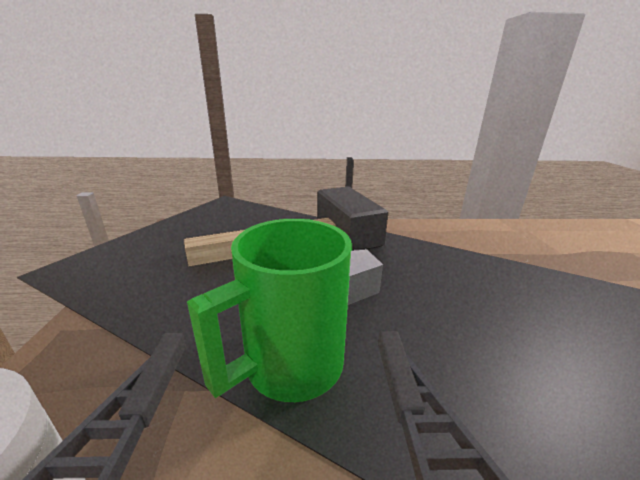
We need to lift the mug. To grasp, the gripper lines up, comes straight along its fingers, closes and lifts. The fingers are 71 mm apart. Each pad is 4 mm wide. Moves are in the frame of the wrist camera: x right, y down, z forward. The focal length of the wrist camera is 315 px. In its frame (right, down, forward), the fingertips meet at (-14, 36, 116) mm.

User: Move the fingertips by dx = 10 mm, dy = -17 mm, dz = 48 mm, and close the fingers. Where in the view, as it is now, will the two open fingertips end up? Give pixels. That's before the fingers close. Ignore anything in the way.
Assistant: (243, 278) and (379, 277)

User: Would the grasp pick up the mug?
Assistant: No

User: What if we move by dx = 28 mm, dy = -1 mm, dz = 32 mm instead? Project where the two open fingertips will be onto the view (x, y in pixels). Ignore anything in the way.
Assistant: (273, 316) and (423, 315)

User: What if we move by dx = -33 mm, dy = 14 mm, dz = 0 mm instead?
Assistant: (94, 379) and (289, 376)

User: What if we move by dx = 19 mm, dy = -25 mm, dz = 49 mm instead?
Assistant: (262, 262) and (397, 262)

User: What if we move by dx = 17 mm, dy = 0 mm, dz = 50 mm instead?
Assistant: (258, 309) and (393, 308)

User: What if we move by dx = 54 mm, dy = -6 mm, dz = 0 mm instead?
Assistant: (332, 324) and (522, 322)

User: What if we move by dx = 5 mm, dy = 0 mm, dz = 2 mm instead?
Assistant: (201, 337) and (390, 336)

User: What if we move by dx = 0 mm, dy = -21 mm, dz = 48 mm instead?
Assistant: (224, 270) and (361, 270)

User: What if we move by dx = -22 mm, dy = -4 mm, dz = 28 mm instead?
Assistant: (162, 311) and (318, 310)
